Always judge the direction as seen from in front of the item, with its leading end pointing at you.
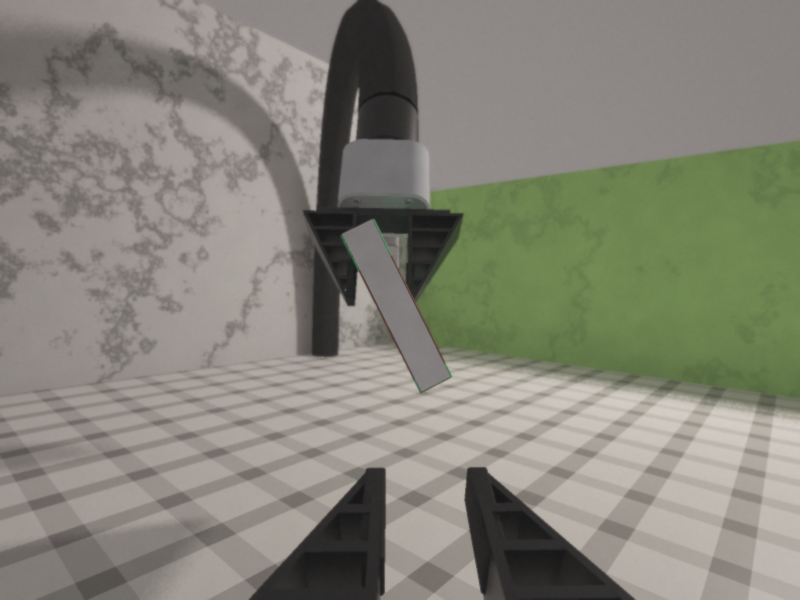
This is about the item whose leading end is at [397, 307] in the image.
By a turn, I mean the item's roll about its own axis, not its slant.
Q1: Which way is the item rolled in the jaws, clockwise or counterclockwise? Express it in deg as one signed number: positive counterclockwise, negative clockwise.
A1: 27.8

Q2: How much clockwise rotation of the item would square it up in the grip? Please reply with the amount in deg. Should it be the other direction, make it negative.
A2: 27.8
